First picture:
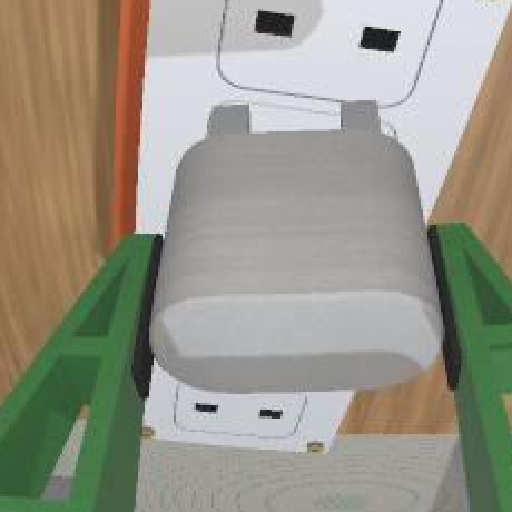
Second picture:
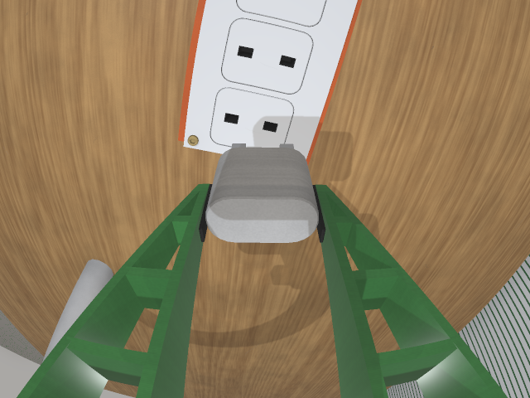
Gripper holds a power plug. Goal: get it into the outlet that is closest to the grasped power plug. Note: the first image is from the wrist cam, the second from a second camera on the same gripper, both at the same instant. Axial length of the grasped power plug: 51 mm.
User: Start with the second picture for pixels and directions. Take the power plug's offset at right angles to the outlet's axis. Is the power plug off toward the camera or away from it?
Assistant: away

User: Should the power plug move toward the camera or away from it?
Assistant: toward

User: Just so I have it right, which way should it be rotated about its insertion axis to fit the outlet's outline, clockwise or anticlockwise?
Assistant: Clockwise

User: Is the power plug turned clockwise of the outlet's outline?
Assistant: No.

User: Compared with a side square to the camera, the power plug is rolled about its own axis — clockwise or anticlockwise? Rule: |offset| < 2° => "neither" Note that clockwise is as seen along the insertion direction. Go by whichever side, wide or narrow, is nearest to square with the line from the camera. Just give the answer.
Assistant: neither

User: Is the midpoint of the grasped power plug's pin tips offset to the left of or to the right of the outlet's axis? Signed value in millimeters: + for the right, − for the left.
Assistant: 7.0

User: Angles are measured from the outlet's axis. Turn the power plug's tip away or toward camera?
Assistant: away

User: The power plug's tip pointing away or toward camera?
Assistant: toward
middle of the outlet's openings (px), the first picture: (327,31)
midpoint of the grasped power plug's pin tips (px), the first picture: (295,110)
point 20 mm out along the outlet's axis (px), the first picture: (332,88)
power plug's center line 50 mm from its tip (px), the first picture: (296,341)
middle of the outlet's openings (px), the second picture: (250,122)
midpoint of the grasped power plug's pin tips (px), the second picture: (262,146)
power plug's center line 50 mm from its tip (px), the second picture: (262,219)
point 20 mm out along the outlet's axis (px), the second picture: (248,136)
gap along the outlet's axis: 28.1 mm
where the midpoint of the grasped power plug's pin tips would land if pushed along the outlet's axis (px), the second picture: (263,125)
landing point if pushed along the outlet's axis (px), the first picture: (293,26)

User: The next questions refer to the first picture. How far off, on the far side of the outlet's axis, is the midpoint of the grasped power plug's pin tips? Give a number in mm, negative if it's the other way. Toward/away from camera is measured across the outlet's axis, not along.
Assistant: -1.6
